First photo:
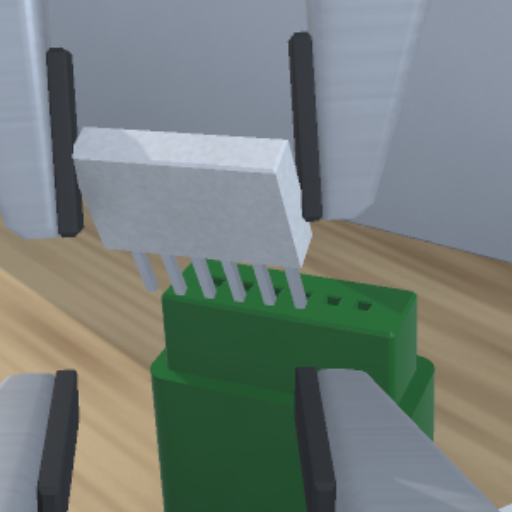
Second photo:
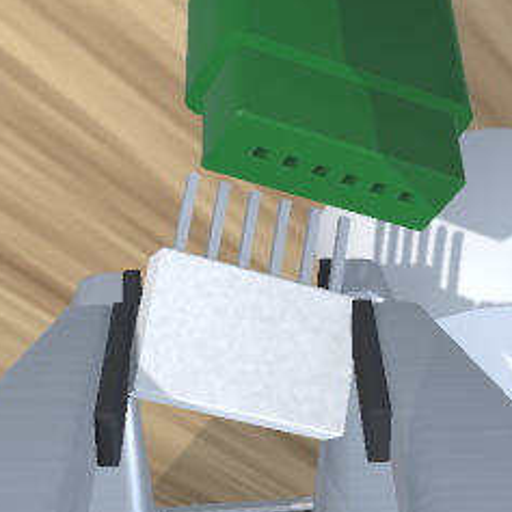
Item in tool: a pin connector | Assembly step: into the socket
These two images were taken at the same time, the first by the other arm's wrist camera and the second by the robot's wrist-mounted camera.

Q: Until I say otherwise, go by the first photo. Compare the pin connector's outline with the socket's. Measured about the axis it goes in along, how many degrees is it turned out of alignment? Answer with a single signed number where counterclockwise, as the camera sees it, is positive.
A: +3 degrees

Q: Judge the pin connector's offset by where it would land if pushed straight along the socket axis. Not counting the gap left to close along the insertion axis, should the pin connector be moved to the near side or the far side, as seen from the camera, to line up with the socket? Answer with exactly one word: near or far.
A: far

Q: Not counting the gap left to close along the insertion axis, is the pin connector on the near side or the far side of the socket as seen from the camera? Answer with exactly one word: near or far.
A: near

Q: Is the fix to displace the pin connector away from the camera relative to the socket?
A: Yes

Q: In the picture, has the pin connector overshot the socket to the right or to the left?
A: It has overshot to the left.

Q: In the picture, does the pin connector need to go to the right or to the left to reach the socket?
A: It needs to go to the right.

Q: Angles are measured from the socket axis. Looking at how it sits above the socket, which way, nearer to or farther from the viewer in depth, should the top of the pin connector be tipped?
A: Away from the viewer

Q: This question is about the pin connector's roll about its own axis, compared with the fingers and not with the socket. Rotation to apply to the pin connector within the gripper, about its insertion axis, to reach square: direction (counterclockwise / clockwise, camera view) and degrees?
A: counterclockwise, 21°

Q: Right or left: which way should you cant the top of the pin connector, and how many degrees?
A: Right, 9 degrees

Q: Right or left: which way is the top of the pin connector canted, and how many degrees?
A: Left, 9 degrees

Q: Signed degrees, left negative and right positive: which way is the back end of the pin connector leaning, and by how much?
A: -9°
